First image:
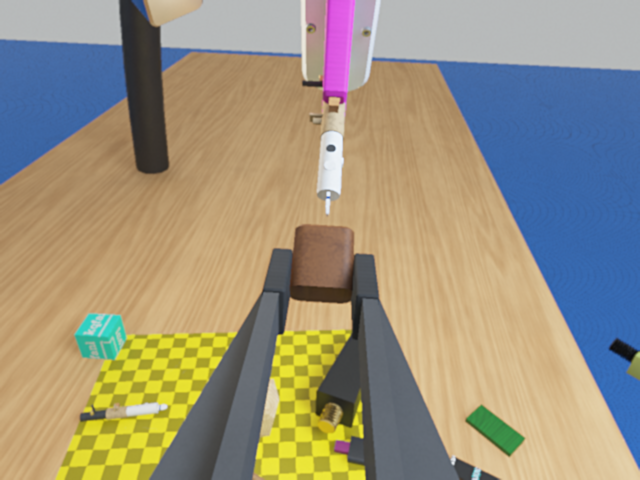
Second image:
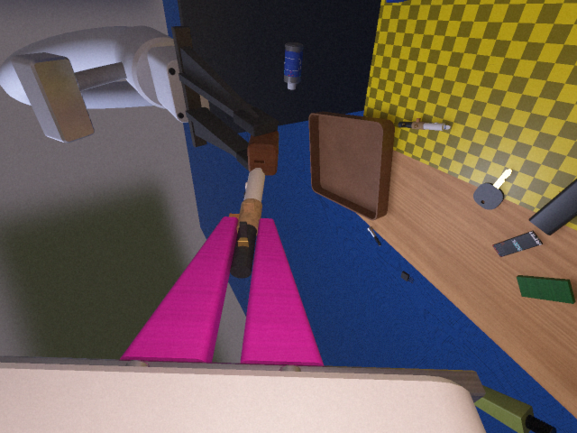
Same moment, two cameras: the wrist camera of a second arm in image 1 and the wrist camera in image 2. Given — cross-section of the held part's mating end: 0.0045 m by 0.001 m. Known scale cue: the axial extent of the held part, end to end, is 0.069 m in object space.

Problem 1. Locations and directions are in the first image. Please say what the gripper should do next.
It's lined up and straight, so push it straight in.
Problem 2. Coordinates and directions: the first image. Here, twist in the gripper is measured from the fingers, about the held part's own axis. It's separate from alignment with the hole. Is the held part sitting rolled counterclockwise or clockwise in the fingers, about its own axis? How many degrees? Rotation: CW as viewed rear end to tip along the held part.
Can't tell exactly from this view: somewhere between 20.0° clockwise and 9.0° counterclockwise. A closer look or another angle would help.
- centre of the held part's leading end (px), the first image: (327, 215)
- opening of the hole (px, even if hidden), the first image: (326, 232)
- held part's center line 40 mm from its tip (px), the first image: (332, 120)
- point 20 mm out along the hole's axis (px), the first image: (329, 181)
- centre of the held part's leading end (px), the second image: (258, 168)
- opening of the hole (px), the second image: (259, 161)
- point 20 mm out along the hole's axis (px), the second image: (255, 182)
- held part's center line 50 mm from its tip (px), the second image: (247, 234)
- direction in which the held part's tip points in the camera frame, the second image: [0.01, -0.66, 0.76]
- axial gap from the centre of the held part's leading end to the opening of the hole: 6.5 mm
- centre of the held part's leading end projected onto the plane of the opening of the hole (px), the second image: (259, 161)
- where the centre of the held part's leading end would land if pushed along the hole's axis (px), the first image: (326, 232)
